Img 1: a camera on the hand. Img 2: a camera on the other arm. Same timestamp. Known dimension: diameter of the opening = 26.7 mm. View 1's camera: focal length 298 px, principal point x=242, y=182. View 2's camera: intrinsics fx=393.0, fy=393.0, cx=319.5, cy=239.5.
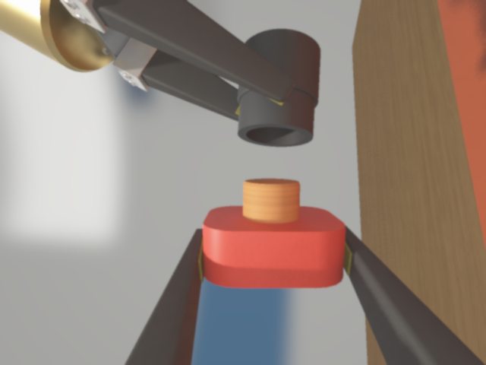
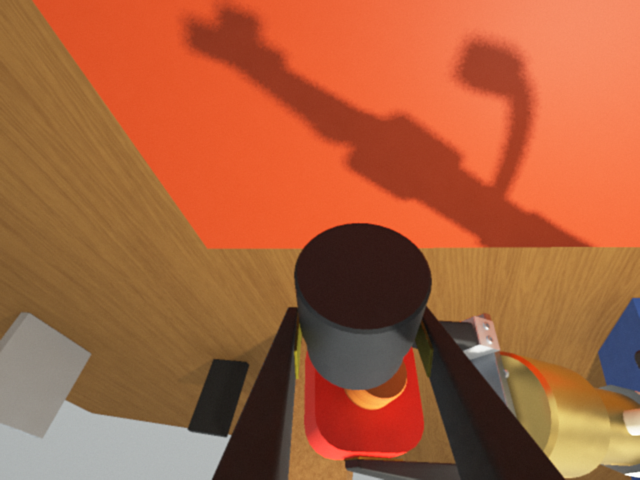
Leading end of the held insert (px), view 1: x=271, y=181
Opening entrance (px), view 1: x=274, y=136
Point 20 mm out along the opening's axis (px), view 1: x=271, y=179
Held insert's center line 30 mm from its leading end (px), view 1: x=270, y=251
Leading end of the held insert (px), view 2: x=380, y=369
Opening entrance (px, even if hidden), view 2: x=355, y=341
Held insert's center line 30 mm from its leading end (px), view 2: x=356, y=390
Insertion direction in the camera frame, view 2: [-0.02, -0.66, -0.75]
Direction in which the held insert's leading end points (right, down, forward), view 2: [0.24, -0.58, -0.78]
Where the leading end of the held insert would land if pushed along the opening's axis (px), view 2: x=386, y=343
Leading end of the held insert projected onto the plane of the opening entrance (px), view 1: x=275, y=129
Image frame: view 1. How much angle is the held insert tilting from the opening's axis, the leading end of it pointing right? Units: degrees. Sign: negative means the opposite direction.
-3
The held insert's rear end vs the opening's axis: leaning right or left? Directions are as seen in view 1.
Right
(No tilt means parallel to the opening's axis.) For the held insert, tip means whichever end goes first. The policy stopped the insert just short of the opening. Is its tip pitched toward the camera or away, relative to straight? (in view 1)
Its tip is pitched toward the camera.
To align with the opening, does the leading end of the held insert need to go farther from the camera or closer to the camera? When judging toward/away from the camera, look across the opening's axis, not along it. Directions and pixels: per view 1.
Farther
